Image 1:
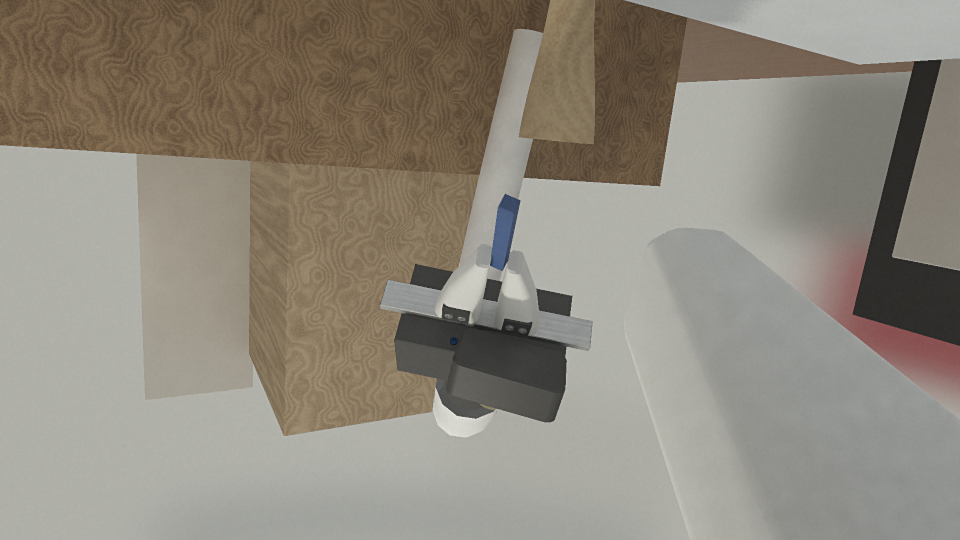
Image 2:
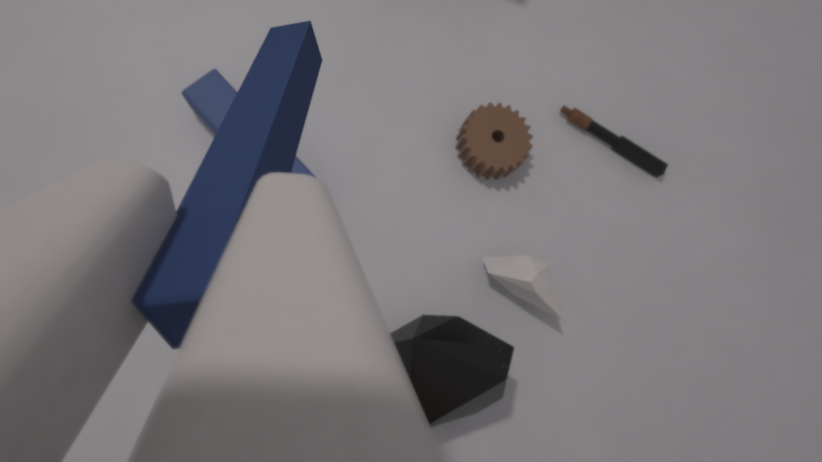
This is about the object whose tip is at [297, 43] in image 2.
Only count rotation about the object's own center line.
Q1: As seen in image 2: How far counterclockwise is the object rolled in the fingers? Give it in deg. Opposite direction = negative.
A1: +14
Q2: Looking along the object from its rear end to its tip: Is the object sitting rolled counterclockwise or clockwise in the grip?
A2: counterclockwise
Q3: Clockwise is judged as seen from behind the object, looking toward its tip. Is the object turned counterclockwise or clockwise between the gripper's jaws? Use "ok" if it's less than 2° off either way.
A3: counterclockwise
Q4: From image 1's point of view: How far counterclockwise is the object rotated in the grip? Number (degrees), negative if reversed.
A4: -14
